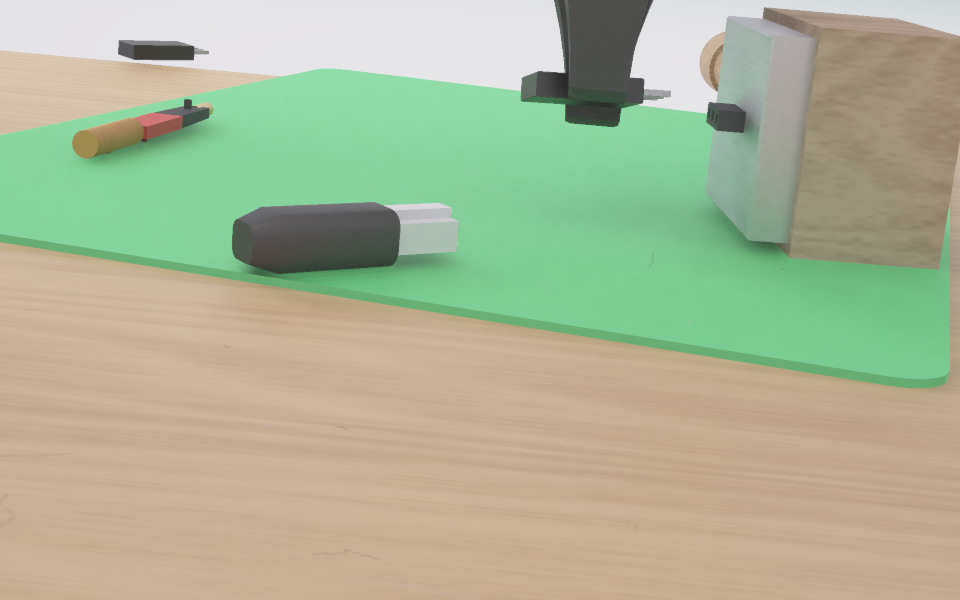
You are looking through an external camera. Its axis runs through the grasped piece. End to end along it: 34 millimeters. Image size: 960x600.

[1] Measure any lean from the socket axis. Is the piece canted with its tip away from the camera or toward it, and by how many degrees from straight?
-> Tip away from the camera, 10°
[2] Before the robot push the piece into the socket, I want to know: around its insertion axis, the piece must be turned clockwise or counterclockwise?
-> Clockwise
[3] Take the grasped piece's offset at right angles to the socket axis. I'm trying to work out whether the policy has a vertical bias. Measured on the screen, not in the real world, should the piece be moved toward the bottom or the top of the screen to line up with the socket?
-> Bottom
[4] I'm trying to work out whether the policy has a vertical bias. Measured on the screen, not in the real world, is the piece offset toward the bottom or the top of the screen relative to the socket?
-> Top
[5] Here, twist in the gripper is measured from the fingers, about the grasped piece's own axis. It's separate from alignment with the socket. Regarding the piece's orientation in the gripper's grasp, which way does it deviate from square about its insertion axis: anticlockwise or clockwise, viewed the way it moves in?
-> Clockwise
